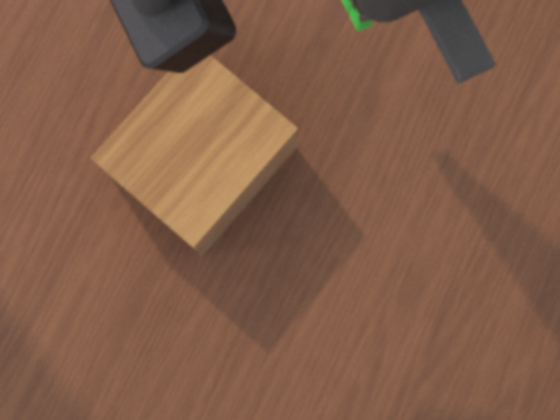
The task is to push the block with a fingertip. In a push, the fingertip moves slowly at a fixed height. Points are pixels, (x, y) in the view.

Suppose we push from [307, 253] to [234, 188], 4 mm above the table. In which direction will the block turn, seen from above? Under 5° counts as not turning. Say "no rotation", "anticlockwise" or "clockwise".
no rotation
